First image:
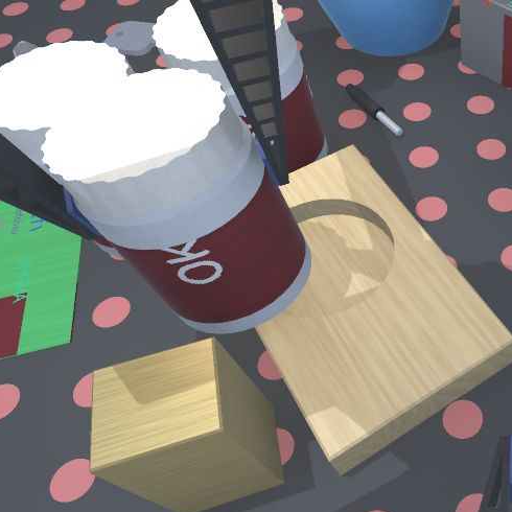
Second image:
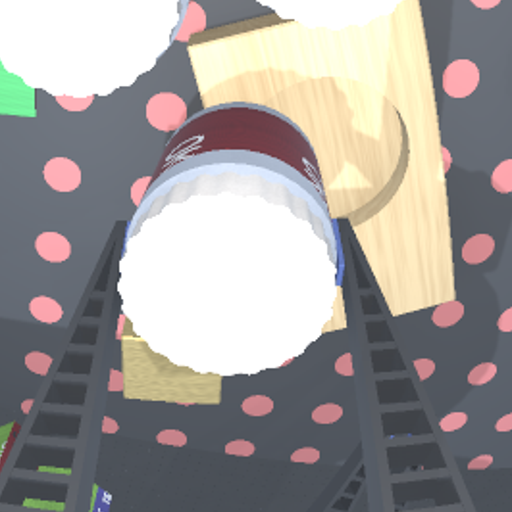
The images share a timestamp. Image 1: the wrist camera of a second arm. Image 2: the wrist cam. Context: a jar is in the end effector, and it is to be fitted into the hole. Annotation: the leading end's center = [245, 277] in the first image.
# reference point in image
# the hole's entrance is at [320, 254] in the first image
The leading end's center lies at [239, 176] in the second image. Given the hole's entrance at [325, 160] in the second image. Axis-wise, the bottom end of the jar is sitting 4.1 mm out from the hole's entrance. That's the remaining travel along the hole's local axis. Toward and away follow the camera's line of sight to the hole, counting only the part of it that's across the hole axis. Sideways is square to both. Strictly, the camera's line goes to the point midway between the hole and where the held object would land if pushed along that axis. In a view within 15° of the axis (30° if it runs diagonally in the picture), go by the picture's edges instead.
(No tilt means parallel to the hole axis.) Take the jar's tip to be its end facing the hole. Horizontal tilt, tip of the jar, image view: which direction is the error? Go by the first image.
Right
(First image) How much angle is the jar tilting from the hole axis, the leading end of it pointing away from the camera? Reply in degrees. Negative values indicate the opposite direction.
-5
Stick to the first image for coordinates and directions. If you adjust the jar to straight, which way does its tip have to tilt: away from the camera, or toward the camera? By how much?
Away from the camera, 5 degrees
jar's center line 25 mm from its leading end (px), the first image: [213, 232]
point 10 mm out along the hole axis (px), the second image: [329, 173]
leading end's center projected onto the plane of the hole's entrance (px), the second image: [239, 170]
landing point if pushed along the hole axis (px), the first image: [248, 283]
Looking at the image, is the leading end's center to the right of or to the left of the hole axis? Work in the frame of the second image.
left
